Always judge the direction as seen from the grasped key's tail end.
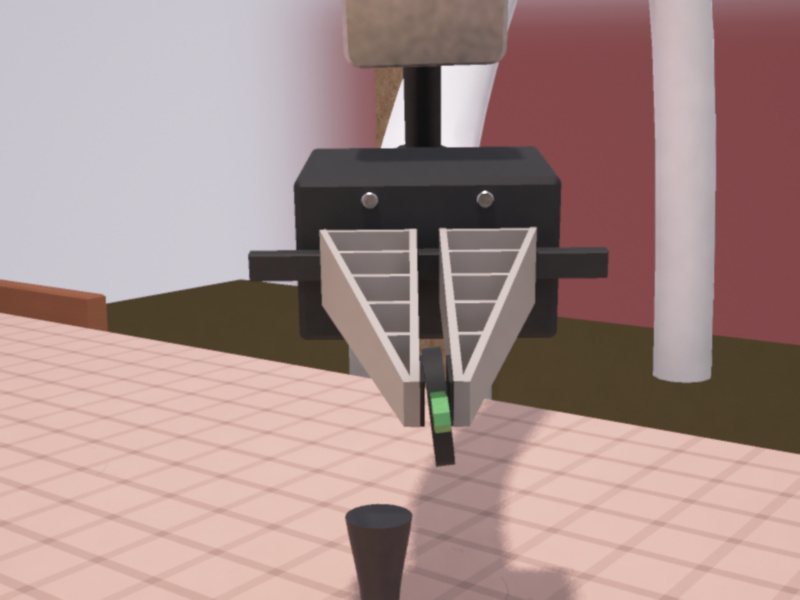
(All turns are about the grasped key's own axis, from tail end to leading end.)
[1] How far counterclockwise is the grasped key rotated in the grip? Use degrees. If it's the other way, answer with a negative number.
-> -7
